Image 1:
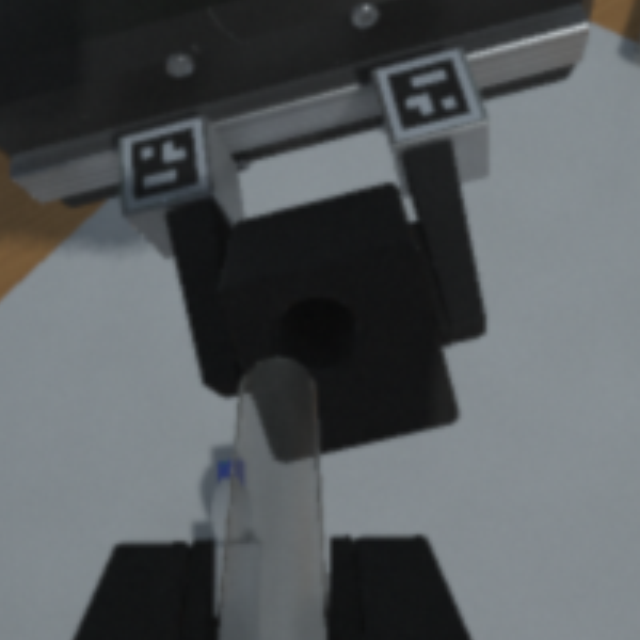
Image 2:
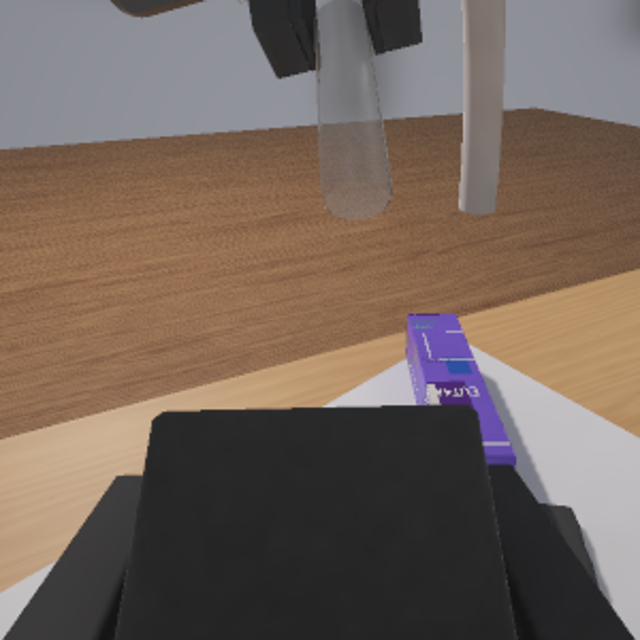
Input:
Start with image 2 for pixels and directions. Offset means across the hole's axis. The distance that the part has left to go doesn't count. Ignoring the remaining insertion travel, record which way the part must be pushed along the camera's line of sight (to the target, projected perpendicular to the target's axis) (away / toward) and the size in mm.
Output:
Away, 9.4 mm
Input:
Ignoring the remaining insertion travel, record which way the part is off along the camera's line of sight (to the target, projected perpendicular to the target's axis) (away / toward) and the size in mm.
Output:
Toward, 9.4 mm
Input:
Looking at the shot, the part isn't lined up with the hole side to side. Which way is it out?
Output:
Right
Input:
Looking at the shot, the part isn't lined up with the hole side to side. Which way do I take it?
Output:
Left
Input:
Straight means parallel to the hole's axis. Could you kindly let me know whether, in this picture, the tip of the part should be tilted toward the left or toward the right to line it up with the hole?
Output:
The tip should be tilted toward the left.
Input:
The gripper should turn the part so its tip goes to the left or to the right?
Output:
So the tip goes to the left.
